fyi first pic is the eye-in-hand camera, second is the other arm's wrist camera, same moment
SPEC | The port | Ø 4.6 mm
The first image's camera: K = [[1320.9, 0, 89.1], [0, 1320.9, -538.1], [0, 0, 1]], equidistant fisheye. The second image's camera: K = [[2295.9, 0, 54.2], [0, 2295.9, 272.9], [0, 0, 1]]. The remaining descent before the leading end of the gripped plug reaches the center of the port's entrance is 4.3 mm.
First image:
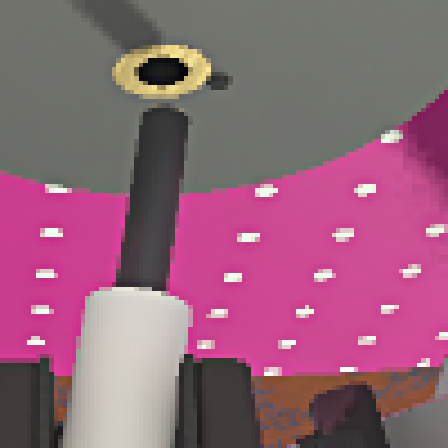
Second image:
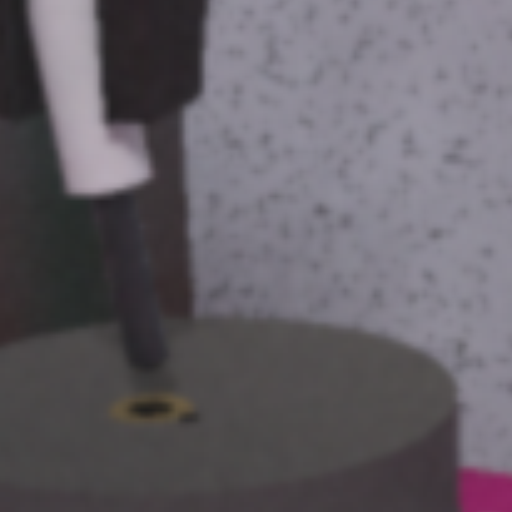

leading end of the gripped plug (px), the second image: x=149, y=365
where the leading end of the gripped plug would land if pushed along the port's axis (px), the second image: x=151, y=409
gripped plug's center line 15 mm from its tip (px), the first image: x=143, y=273

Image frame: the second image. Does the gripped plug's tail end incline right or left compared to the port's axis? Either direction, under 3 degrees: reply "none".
left

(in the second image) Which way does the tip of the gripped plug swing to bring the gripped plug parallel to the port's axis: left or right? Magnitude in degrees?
9 degrees left
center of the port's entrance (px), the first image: x=162, y=71

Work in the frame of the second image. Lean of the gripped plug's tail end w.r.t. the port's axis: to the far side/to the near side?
far side

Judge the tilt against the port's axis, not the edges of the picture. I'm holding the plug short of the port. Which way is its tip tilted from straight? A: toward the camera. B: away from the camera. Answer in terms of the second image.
A
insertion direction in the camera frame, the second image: [0.07, 0.96, 0.26]
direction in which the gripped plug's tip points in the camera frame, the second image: [0.21, 0.95, 0.21]
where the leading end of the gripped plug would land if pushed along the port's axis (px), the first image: x=164, y=71
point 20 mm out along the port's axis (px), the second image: x=138, y=205
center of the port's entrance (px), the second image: x=150, y=409
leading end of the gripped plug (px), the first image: x=166, y=113
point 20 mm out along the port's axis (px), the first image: x=171, y=278
